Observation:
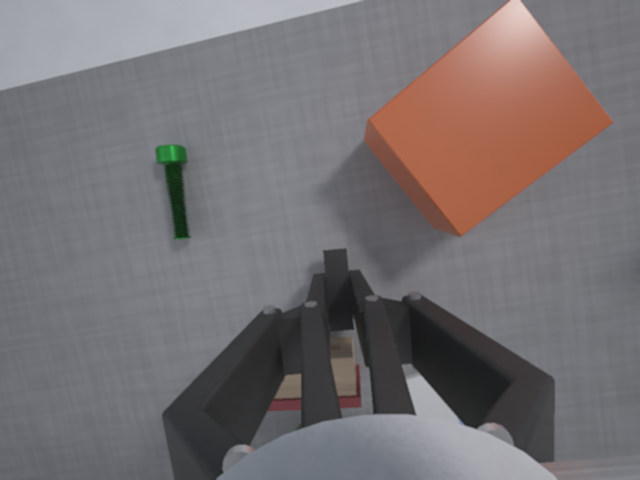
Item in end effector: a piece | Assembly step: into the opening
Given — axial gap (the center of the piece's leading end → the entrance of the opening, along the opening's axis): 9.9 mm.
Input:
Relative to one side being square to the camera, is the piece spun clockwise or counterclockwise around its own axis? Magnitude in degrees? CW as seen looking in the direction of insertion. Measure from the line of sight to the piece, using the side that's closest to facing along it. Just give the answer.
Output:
1° counterclockwise
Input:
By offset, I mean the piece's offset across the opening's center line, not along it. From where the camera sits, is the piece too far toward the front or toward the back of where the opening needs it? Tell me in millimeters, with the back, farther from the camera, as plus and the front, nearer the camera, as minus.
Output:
-2.8 mm
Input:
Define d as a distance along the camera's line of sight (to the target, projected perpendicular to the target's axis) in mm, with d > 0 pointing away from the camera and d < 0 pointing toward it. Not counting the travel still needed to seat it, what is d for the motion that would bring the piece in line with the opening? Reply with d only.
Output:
2.8
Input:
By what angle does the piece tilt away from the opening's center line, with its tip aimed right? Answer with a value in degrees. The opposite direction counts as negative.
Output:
0
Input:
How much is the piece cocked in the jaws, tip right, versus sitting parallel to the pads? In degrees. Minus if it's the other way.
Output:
-1
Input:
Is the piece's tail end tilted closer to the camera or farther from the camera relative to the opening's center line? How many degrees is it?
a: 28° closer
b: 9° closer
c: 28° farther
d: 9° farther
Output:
d
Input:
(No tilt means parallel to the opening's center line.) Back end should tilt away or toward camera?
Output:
toward
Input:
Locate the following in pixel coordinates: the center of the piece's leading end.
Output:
(342, 329)
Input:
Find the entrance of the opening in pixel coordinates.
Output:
(327, 347)
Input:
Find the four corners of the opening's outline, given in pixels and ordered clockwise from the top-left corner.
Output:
(315, 345), (340, 344), (340, 350), (313, 351)
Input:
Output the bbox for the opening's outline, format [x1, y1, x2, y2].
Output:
[313, 344, 340, 351]
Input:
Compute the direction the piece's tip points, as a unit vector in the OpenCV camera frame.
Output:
[0.09, 0.99, -0.06]
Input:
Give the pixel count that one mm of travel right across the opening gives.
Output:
2.0
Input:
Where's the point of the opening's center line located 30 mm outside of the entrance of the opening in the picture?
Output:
(321, 290)
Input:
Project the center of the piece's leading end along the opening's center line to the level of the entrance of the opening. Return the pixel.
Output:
(344, 348)
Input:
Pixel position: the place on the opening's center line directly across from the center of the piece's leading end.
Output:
(325, 329)
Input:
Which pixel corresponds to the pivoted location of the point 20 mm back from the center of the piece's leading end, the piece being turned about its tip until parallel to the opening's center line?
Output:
(338, 290)
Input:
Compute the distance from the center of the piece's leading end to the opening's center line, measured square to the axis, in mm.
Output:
8.8
